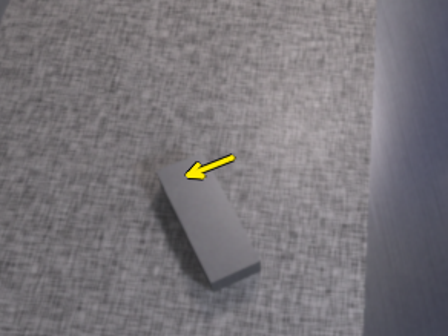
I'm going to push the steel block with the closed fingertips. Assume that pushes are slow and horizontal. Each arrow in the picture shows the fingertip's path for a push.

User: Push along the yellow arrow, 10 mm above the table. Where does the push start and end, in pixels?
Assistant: From (232, 157) to (188, 175)

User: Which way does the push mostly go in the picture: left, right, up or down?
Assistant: left

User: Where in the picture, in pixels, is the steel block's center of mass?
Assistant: (207, 220)

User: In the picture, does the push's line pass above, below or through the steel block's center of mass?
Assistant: Above it

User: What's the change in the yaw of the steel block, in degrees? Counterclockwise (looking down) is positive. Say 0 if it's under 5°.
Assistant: 27
